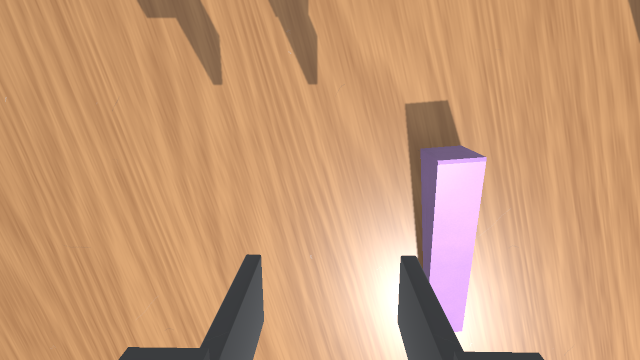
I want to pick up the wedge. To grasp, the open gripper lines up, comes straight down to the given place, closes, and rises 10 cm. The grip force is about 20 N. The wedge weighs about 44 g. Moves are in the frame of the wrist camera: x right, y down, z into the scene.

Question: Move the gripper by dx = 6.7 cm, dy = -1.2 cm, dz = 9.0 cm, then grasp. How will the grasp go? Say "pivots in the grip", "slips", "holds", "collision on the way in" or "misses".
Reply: holds
